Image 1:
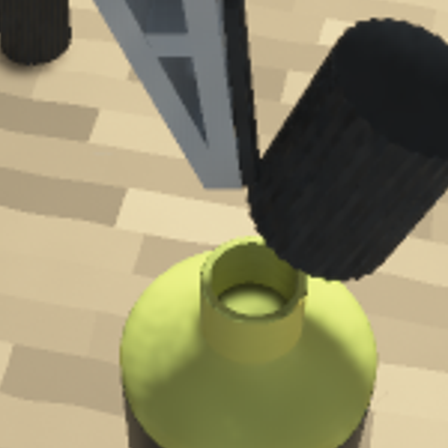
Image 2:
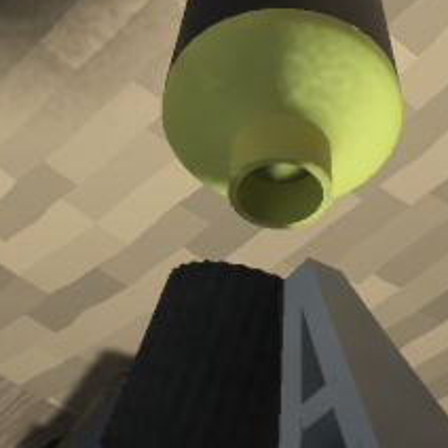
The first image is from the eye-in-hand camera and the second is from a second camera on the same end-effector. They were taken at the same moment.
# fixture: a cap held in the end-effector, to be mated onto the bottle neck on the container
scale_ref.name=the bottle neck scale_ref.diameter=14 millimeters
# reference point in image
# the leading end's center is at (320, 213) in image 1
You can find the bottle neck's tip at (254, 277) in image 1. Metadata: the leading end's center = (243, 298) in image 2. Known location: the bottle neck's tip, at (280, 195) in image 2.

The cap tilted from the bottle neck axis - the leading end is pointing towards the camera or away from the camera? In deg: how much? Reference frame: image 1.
1.0° away
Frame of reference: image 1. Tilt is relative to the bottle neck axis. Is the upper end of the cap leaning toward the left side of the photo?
No
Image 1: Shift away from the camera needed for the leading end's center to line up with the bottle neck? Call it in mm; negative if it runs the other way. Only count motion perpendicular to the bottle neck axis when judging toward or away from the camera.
0
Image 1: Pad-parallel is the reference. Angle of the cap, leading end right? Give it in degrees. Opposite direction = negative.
-25.8
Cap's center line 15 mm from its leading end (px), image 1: (376, 138)
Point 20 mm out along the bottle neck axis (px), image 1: (262, 176)
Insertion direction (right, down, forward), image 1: [-0.14, 0.61, 0.78]
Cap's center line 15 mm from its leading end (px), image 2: (208, 400)
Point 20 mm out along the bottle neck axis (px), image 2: (277, 303)
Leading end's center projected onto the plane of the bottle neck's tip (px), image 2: (248, 225)
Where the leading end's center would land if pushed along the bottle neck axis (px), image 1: (311, 282)
